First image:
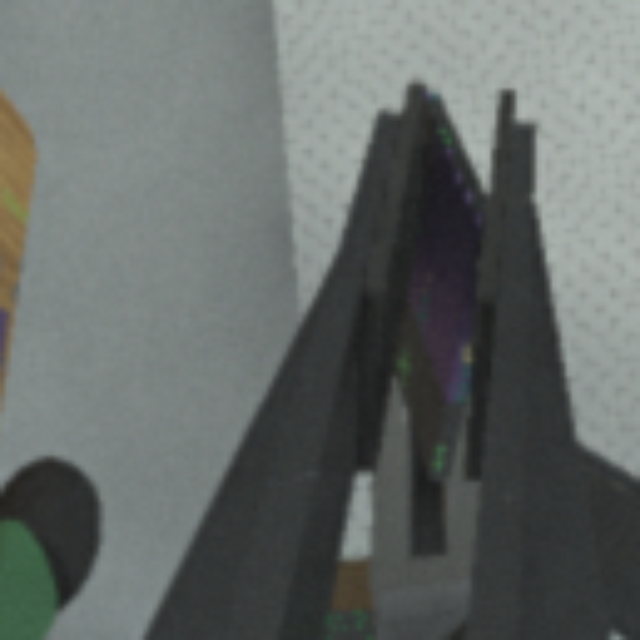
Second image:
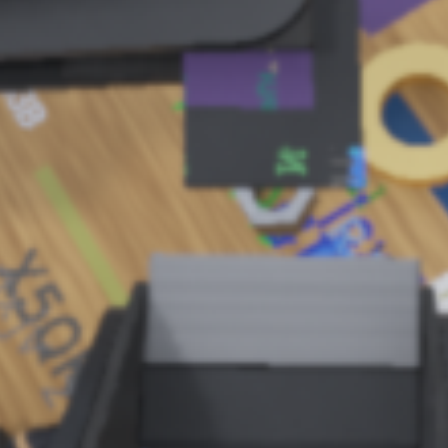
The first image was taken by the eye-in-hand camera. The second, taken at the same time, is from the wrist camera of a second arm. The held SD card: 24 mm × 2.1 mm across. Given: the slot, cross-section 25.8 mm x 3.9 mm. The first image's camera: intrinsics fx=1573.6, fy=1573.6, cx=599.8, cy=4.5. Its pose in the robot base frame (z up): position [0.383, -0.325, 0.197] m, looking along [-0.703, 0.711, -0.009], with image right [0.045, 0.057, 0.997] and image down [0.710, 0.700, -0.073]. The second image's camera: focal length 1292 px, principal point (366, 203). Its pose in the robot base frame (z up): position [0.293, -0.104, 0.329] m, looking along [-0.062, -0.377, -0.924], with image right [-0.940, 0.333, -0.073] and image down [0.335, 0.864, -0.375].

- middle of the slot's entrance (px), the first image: (425, 472)
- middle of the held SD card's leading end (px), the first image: (412, 401)
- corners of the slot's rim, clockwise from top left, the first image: (406, 400), (439, 396), (446, 553), (409, 558)
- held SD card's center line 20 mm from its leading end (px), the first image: (440, 252)
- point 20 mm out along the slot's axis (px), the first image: (407, 327)
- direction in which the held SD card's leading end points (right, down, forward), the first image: [-0.20, 0.88, 0.43]
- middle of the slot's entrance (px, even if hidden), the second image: (287, 270)
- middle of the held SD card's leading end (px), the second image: (275, 188)
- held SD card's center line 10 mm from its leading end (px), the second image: (274, 114)
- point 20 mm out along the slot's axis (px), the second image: (291, 129)
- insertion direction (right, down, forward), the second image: [-0.01, 0.93, -0.36]
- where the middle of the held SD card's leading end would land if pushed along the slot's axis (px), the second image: (272, 271)
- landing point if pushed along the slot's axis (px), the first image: (423, 483)
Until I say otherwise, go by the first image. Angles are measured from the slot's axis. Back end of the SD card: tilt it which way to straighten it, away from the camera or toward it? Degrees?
Away from the camera, 4°
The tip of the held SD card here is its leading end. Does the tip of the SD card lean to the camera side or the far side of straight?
It leans to the far side, by 4°.
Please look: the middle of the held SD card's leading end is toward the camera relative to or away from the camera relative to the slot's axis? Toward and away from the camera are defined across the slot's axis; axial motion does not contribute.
toward
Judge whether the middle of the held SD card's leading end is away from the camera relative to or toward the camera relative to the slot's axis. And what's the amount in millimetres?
toward, 1.9 mm
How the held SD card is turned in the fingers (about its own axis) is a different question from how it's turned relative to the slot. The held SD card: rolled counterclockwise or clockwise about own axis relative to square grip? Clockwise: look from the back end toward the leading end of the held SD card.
counterclockwise
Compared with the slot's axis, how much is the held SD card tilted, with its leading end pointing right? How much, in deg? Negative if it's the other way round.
-14
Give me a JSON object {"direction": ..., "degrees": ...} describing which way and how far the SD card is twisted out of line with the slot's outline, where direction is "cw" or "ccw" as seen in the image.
{"direction": "ccw", "degrees": 13}
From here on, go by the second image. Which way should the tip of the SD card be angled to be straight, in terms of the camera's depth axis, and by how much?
Toward the camera, 14°
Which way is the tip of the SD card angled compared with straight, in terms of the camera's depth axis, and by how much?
Away from the camera, 14°
